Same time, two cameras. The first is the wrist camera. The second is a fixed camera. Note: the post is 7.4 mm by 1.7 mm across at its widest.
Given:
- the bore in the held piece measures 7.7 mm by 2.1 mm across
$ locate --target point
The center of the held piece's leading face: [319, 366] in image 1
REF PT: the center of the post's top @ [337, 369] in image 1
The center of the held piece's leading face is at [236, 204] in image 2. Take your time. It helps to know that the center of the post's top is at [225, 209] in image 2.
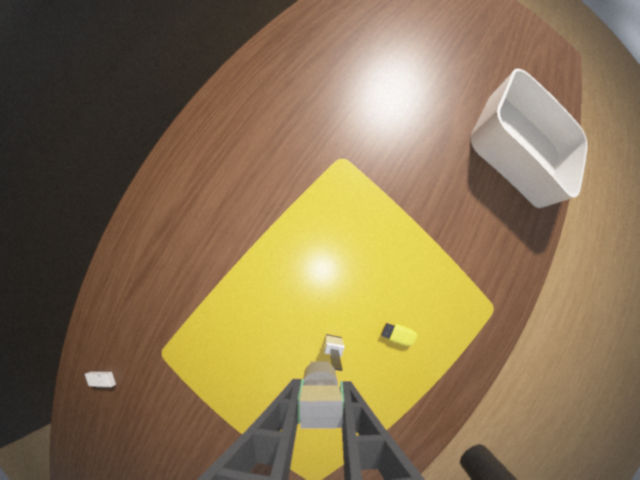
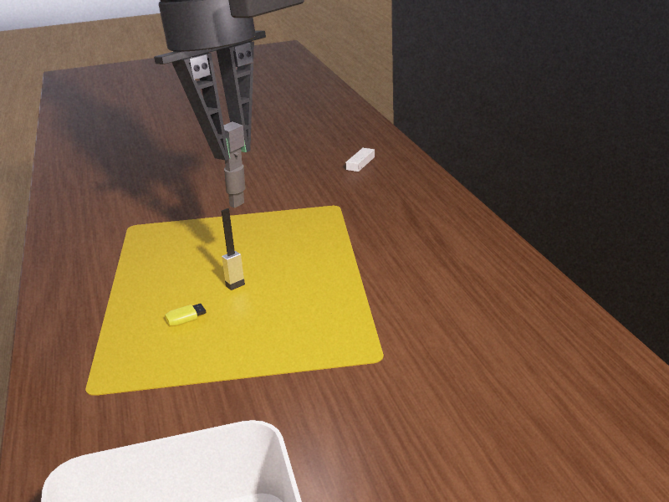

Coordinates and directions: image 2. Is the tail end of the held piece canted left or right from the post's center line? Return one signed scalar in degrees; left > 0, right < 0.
-2

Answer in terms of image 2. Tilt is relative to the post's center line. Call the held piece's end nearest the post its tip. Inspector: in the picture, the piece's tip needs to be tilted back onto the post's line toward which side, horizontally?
Right

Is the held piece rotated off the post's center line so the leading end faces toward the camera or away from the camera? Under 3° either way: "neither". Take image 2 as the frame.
Away

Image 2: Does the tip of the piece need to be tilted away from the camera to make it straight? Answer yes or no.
no

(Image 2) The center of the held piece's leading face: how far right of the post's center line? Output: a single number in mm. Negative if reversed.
11.2

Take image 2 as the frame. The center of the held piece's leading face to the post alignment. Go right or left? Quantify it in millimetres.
11.2 mm left

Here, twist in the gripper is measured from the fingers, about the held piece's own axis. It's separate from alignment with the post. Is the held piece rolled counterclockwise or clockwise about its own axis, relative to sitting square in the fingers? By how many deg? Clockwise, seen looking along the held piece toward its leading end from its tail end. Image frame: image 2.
3° counterclockwise

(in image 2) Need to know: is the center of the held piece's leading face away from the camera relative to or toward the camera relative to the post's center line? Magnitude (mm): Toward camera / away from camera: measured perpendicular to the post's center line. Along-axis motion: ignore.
5.5 mm away

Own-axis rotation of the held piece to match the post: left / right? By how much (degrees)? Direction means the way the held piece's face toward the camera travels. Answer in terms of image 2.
13° left

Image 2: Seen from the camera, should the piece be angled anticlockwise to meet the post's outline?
No
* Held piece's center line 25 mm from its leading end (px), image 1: [319, 377]
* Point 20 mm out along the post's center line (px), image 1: [339, 380]
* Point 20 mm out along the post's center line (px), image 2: [222, 189]
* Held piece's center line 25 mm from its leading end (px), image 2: [235, 180]
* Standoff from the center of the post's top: 1.0 mm
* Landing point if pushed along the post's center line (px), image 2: [237, 205]
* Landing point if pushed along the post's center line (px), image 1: [319, 365]

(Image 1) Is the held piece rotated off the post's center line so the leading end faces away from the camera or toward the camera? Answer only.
Away

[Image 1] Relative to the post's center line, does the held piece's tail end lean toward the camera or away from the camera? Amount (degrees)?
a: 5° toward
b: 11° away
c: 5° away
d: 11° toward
a
